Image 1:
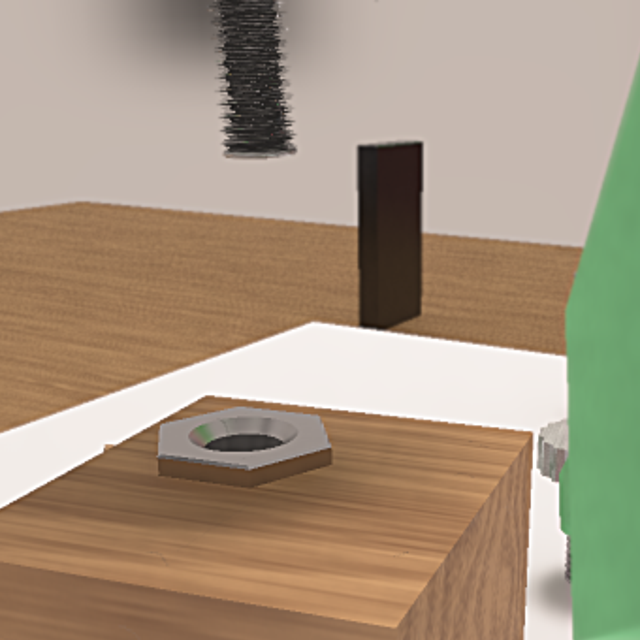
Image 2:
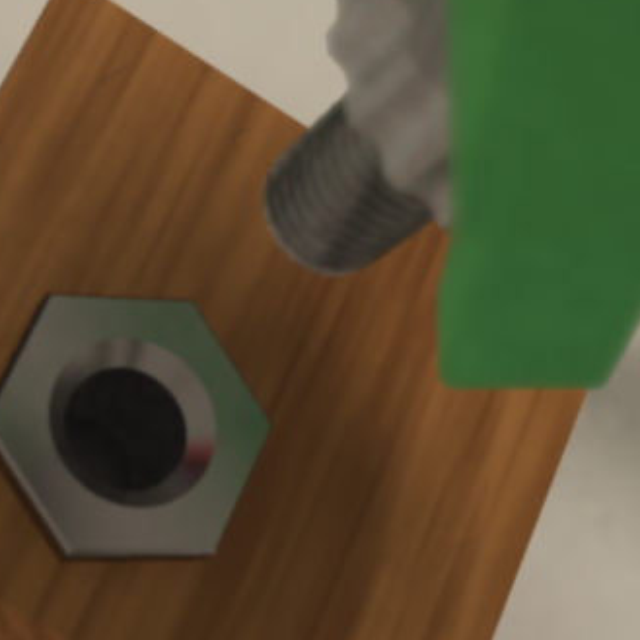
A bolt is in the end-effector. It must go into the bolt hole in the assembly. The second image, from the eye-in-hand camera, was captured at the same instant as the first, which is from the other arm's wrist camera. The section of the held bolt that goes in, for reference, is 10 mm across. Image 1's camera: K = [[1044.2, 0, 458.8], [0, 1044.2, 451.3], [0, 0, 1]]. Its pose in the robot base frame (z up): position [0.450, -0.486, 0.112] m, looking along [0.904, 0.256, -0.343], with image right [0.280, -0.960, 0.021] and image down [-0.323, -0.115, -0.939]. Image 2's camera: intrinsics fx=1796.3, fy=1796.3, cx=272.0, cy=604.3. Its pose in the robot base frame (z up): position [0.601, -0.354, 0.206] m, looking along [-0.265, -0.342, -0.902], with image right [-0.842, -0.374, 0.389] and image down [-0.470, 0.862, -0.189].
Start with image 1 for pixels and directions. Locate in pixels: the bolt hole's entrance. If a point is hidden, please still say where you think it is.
(243, 433)

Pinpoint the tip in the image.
(260, 155)

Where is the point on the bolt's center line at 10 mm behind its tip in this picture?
(253, 74)

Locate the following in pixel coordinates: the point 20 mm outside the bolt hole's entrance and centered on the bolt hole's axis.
(236, 295)

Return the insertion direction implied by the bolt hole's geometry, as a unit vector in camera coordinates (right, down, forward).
[-0.02, 0.94, 0.34]

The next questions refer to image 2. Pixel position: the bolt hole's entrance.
(133, 422)

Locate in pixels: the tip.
(324, 209)

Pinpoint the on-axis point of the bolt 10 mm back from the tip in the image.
(391, 156)

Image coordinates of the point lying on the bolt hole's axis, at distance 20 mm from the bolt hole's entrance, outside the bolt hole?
(215, 350)

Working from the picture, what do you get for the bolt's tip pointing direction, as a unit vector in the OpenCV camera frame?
[-0.40, 0.14, 0.90]

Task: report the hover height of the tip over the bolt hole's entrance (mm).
38.6

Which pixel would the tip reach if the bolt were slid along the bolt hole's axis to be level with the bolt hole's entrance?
(143, 379)

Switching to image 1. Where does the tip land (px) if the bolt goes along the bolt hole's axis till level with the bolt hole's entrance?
(272, 434)

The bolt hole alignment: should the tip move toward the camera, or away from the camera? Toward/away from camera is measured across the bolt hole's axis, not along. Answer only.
away

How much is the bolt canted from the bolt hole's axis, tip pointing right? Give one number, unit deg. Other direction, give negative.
+3

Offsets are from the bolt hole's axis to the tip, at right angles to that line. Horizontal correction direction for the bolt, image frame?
left

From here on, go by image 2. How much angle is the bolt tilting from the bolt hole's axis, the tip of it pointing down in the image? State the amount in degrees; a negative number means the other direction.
-3
